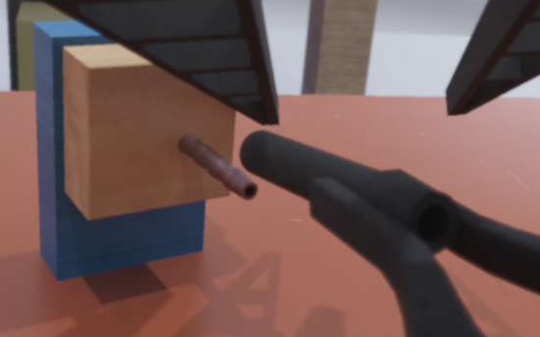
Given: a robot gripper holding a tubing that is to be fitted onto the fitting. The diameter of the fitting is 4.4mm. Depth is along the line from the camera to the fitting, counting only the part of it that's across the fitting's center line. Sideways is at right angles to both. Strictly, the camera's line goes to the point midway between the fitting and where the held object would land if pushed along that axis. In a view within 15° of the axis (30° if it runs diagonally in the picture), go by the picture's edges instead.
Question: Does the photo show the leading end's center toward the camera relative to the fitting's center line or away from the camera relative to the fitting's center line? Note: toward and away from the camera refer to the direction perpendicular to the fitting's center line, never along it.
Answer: Toward
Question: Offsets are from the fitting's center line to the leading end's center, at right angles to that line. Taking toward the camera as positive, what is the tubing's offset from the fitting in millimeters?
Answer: 4.3 mm
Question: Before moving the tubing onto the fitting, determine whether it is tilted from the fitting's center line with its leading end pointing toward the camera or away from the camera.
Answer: Away
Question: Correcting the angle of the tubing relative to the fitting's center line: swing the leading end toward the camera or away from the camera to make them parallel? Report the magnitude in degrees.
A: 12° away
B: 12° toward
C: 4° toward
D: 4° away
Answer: B
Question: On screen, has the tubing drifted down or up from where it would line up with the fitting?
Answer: Up
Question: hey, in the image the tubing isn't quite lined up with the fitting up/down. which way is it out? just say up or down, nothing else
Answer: up
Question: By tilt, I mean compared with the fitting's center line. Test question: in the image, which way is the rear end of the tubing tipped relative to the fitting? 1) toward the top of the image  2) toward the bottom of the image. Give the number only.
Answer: 1
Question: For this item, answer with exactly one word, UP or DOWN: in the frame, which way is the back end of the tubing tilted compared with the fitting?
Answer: UP
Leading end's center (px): (259, 152)
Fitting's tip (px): (249, 191)
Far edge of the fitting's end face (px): (255, 195)
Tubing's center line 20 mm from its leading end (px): (317, 176)
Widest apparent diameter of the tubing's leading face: 46 px
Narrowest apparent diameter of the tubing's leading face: 41 px
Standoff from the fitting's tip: 1.2 mm
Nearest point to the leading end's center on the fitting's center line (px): (253, 194)
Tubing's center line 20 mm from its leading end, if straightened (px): (327, 199)
